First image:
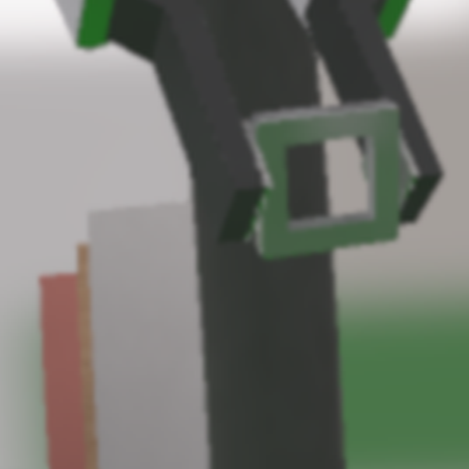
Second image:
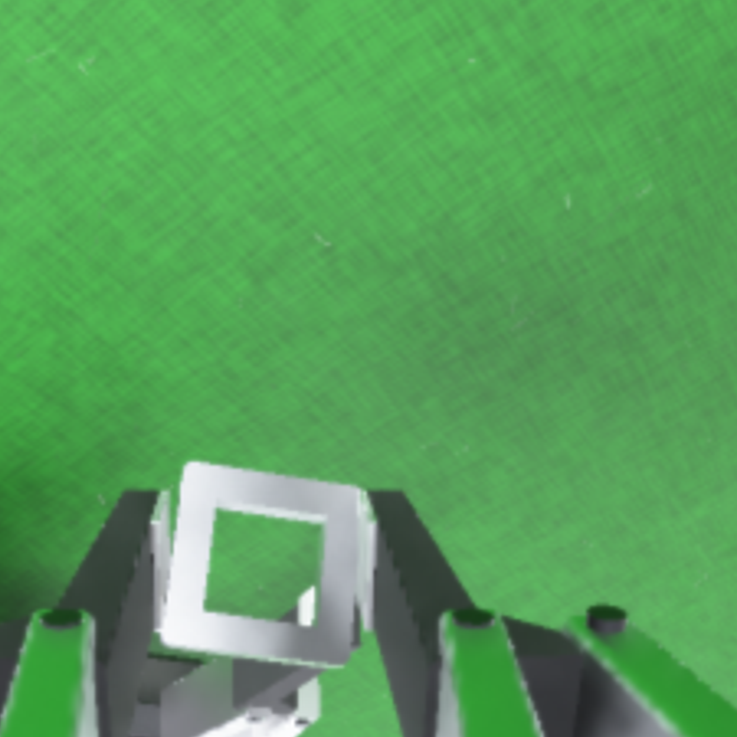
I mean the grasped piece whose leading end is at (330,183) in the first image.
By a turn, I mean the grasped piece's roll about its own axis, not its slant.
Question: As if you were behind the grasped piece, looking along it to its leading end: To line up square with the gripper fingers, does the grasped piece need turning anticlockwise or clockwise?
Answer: anticlockwise
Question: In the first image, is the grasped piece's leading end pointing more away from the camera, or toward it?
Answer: toward
